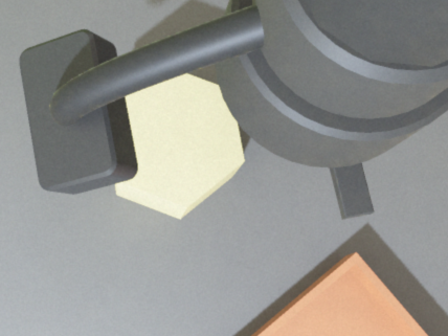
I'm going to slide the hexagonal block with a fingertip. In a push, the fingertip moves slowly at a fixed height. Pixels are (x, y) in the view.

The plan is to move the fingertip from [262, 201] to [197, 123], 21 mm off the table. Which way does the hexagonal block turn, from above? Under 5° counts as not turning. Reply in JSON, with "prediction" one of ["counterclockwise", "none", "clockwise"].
{"prediction": "counterclockwise"}
